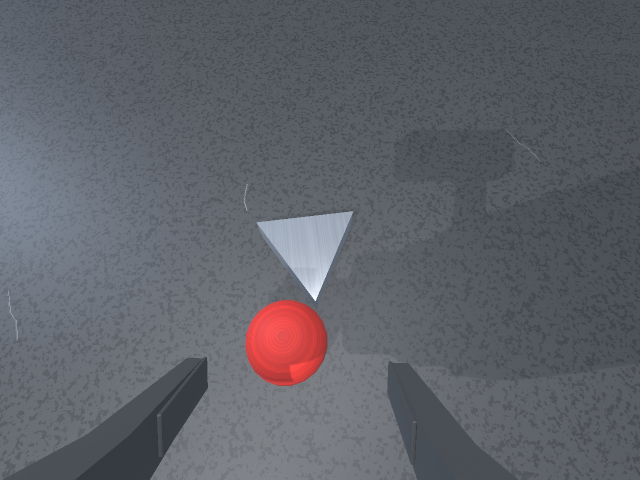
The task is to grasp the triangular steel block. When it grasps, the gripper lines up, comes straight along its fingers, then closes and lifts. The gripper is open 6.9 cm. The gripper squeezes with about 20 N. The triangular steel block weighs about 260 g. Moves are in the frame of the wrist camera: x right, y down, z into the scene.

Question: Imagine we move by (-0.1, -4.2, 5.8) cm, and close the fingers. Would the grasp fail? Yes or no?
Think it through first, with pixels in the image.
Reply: Open fingertips: (242, 255) and (363, 258)
Their height above the table: 2.3 cm
Way in: clear.
The fingers overlap it by 0.1 cm from their tips.
They meet a corner or a slope.
That's too steep for friction to hold.
Answer: Yes

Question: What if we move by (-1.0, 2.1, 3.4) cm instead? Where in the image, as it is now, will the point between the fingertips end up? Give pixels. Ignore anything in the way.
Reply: (280, 388)

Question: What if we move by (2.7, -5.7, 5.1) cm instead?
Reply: (354, 230)
